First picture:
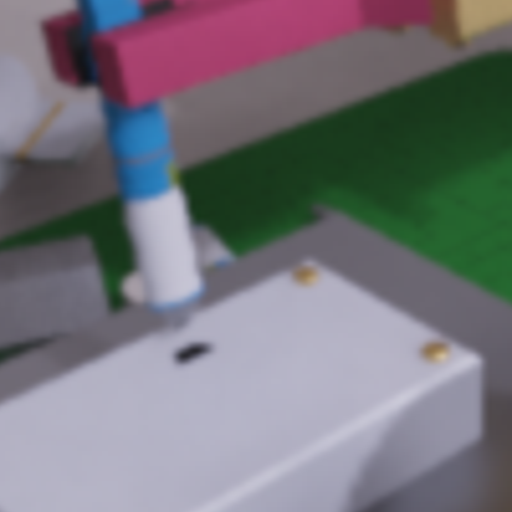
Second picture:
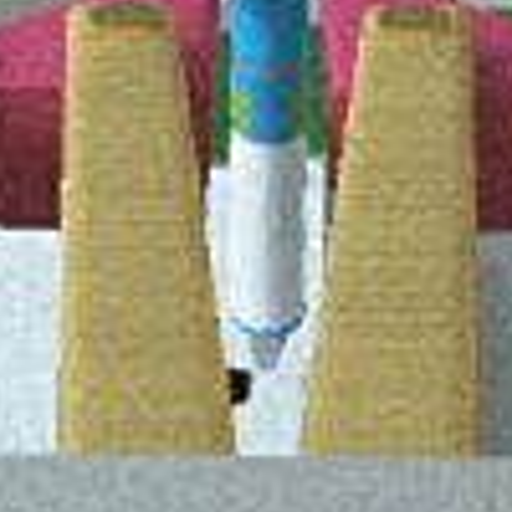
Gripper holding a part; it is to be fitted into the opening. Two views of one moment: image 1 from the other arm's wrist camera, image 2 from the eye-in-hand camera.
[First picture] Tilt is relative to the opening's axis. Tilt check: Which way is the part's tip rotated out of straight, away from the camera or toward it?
The tip is rotated 5.3° toward the camera.
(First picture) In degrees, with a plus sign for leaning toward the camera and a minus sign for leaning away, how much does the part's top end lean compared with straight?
-5.3°
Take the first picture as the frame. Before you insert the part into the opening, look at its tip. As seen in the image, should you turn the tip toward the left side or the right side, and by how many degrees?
The left side, 3.4 degrees
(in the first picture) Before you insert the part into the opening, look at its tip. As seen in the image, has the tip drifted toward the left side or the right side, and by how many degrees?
The right side, 3.4 degrees
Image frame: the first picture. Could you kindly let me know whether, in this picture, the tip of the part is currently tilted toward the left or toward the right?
The tip is tilted toward the right.
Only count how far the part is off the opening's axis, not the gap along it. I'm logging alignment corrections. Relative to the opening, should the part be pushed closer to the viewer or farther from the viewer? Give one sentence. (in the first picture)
It should be pushed closer to the viewer.
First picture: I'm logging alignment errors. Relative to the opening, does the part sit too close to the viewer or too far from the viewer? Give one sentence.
It sits too far from the viewer.
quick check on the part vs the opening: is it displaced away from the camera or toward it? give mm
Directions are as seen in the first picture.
away from the camera, 4 mm
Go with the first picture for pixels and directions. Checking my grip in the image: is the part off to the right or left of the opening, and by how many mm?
Left, 1 mm
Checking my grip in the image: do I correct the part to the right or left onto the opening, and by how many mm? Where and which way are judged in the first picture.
Right, 1 mm
